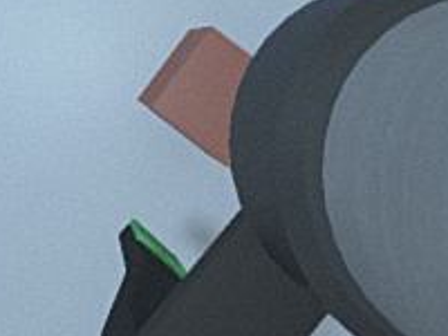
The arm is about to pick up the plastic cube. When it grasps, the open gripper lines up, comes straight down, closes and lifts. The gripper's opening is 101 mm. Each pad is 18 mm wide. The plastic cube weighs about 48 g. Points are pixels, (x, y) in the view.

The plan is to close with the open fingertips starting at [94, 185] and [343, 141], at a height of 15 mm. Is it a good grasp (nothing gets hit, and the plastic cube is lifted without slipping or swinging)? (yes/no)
no
